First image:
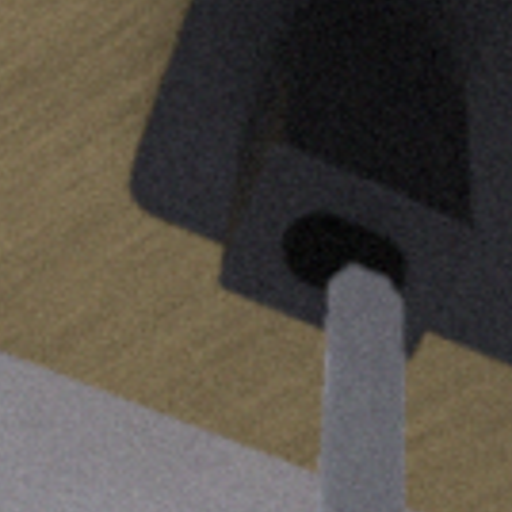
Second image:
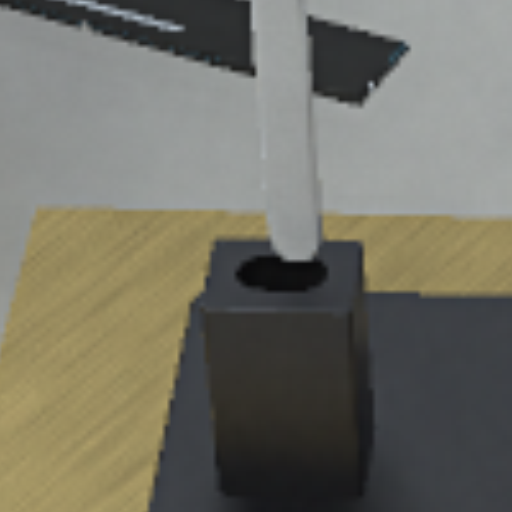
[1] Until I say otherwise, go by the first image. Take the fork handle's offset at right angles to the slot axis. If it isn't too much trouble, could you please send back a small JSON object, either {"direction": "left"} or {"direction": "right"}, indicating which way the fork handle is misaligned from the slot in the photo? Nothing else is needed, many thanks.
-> {"direction": "right"}
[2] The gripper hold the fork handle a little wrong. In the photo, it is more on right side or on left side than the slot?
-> Right side
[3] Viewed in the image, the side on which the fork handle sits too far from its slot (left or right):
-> Right
